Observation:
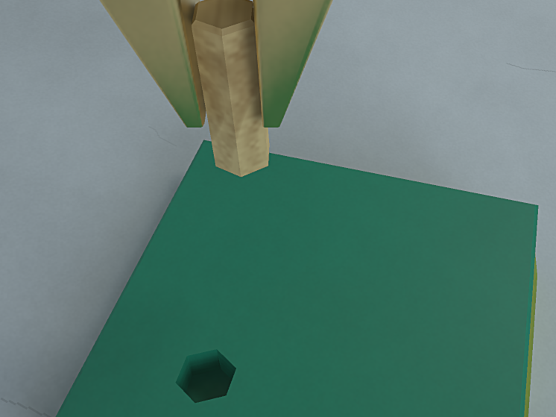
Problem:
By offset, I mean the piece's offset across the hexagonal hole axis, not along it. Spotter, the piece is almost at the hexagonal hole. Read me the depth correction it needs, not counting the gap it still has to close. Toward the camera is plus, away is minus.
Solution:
+27.1 mm
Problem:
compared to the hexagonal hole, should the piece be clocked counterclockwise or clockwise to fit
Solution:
clockwise
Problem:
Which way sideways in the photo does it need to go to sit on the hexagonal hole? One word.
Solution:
left
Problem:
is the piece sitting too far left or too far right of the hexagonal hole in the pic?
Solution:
too far right
